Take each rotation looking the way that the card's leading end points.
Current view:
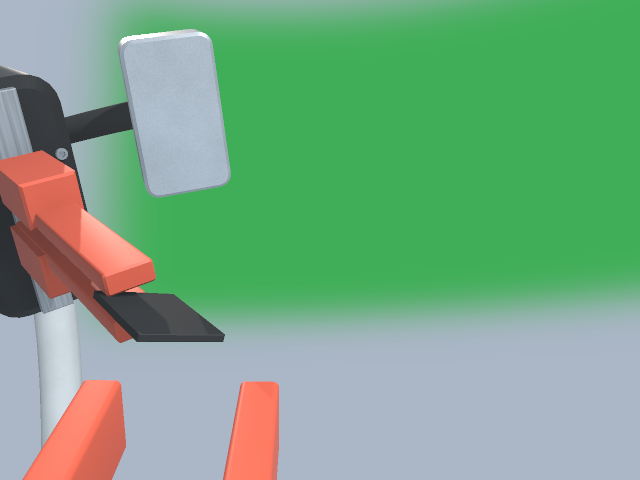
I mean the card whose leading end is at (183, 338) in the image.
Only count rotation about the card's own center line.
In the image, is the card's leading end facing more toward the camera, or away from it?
Toward
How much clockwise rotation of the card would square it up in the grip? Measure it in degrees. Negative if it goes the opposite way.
24
